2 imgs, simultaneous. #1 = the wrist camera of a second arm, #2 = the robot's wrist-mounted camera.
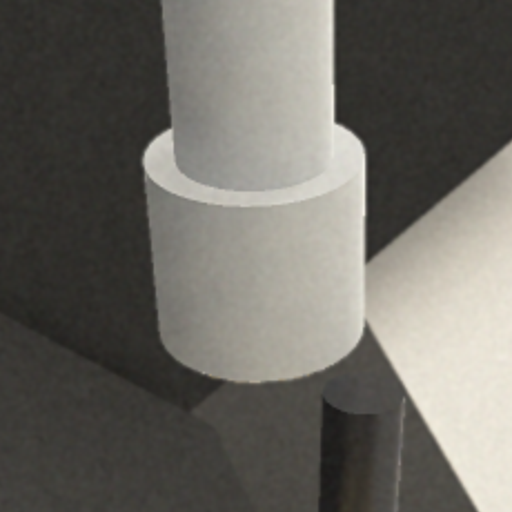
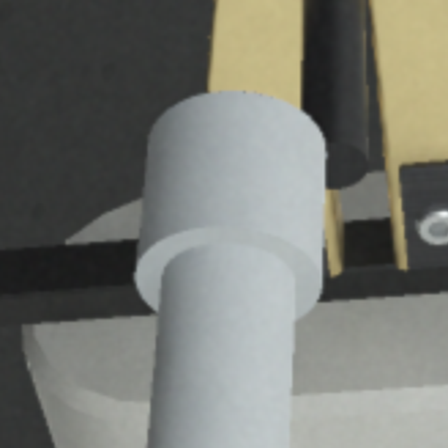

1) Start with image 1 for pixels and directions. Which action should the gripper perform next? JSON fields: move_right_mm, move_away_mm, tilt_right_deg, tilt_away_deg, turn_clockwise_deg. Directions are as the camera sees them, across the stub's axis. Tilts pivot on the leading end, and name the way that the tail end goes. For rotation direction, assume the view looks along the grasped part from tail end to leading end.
{"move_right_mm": 8.8, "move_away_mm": -6.7, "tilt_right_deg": 2, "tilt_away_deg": 4, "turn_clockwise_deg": 0}
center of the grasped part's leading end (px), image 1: (262, 327)
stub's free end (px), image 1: (363, 392)
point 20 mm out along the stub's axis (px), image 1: (375, 165)
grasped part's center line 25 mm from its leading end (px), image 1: (249, 46)
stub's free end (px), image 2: (334, 166)
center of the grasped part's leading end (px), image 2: (236, 148)
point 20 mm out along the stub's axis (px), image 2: (336, 322)
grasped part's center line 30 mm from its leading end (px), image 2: (220, 411)
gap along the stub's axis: 2.3 mm
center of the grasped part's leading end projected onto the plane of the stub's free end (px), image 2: (237, 130)
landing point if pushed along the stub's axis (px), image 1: (261, 350)

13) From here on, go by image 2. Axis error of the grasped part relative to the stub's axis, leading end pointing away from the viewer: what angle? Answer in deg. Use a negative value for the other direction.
-4

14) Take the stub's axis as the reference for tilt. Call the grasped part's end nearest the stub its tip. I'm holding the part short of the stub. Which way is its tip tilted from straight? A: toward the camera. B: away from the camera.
A
